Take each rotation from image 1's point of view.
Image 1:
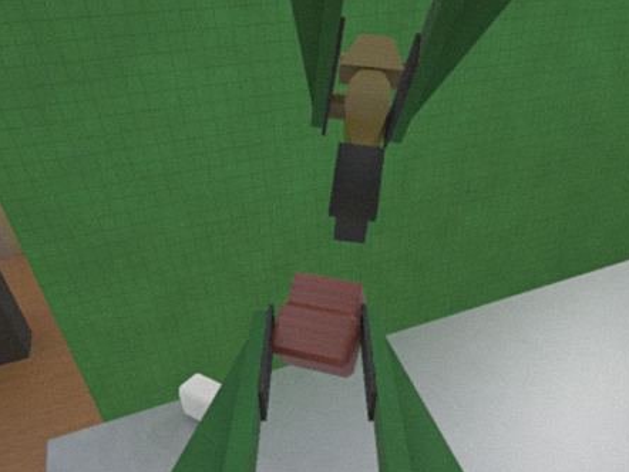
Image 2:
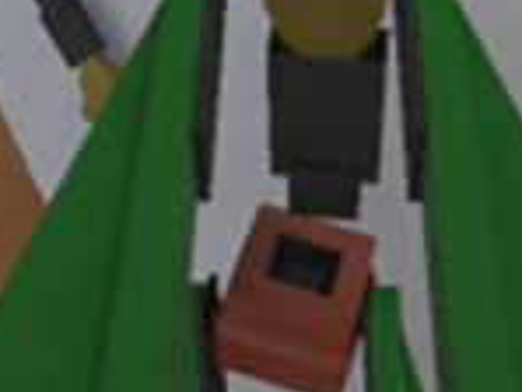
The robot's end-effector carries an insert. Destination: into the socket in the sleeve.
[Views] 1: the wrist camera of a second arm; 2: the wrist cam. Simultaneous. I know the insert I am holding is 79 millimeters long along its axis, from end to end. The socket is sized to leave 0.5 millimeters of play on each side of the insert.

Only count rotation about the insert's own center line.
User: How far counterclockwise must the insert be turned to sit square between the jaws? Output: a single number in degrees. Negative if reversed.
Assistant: -6
